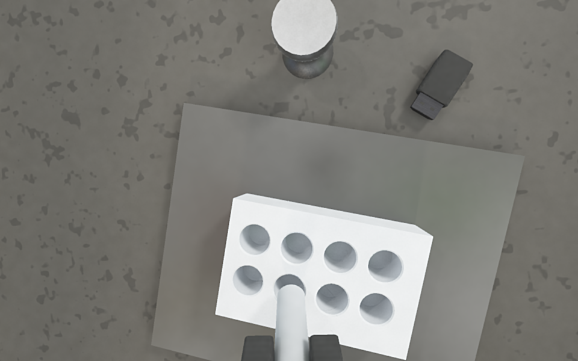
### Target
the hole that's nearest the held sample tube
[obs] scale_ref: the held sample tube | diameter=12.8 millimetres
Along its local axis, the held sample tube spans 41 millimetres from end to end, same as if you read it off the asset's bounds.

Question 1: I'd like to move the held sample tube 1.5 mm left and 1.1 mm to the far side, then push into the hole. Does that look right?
Not yet. Swing the held sample tube's rear end 10° left and 13° to the near side, pivoting on its tip. Then make that move, and push it straight in.
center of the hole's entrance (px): x=288, y=290
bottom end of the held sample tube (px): x=290, y=294
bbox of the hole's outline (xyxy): [273, 274, 304, 305]
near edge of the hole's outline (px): x=292, y=275
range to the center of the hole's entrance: 14.3 cm
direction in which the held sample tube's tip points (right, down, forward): [-0.01, -0.33, 0.94]
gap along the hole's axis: 5.9 mm
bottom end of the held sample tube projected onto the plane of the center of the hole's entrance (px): x=292, y=289
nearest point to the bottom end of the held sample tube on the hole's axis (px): x=287, y=295
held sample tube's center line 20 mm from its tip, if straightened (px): x=285, y=318
